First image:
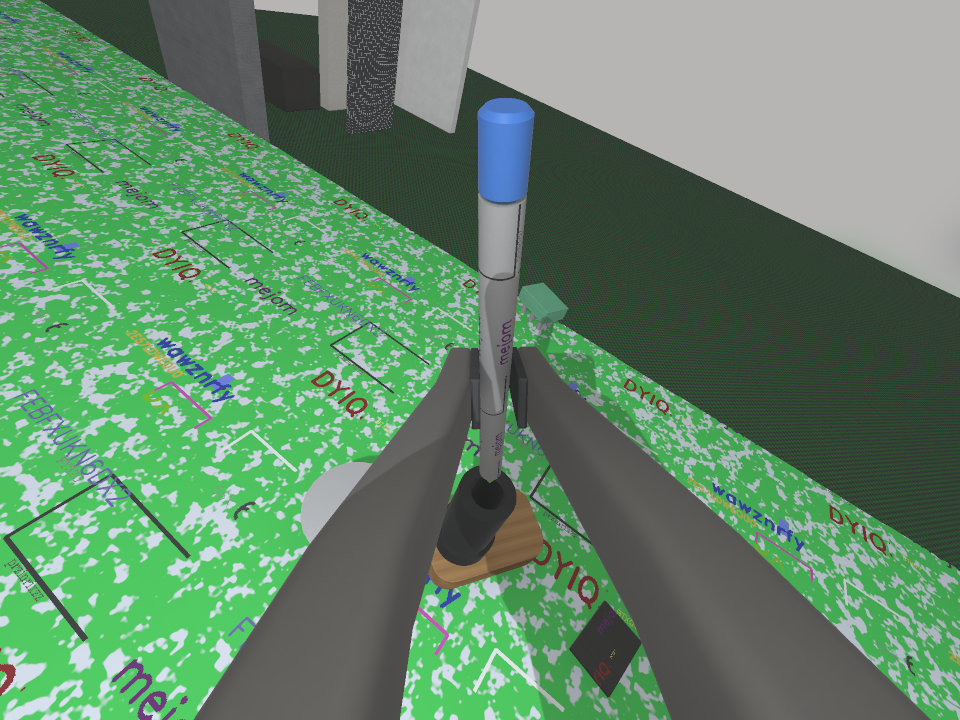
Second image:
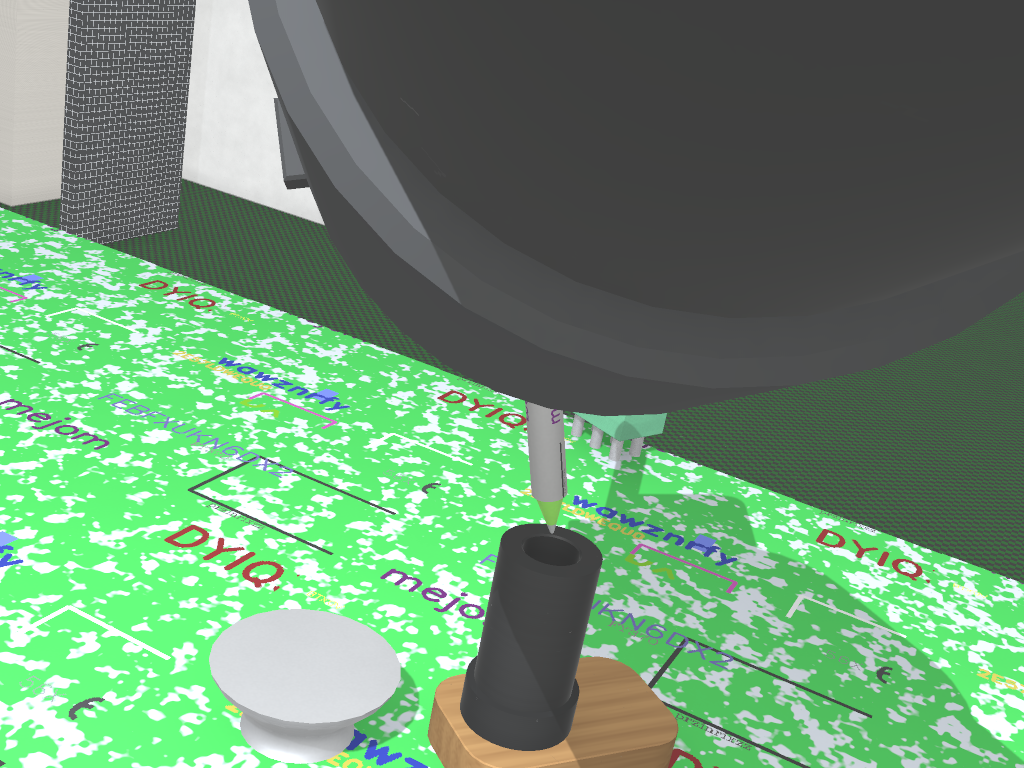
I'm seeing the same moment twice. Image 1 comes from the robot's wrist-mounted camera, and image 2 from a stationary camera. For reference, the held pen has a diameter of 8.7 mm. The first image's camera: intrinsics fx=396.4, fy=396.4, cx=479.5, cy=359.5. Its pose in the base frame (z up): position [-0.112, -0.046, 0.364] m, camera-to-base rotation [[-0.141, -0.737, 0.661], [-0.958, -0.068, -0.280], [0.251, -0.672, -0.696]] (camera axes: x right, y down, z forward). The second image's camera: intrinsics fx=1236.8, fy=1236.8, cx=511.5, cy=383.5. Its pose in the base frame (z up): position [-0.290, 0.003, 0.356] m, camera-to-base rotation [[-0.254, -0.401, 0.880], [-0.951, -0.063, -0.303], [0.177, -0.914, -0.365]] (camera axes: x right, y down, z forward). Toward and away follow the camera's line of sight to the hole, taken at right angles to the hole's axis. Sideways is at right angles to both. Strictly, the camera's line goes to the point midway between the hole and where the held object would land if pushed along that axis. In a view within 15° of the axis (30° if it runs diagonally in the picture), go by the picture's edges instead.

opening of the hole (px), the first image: (488, 492)
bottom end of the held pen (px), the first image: (489, 482)
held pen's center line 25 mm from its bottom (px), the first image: (491, 455)
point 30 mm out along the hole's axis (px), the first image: (509, 456)
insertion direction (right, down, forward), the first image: [-0.25, 0.67, 0.70]
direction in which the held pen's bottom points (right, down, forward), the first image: [0.00, 0.64, 0.77]
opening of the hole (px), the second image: (551, 549)
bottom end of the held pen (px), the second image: (552, 532)
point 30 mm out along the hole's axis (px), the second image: (575, 439)
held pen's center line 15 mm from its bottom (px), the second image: (548, 480)
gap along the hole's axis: 3 mm
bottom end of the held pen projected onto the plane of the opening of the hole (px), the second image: (549, 542)
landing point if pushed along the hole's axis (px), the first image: (488, 485)
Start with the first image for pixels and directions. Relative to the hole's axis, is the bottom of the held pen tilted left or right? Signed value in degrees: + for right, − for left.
10.6
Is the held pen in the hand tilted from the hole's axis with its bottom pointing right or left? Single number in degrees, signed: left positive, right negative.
-10.6
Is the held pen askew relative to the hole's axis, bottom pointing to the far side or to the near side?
far side
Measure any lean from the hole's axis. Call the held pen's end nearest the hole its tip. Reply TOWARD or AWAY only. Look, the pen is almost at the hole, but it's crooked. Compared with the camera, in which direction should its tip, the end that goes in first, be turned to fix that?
TOWARD
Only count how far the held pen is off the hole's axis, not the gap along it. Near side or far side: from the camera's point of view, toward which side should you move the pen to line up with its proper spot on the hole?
Near side
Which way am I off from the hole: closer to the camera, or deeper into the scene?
Deeper into the scene.
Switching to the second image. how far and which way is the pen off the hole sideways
1 mm left
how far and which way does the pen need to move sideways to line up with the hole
1 mm right
